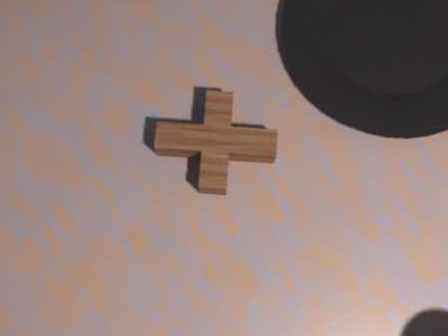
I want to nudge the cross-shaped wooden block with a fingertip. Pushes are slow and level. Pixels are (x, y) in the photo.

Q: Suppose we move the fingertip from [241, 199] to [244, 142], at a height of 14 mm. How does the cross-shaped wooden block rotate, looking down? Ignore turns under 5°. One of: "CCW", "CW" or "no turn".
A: CCW
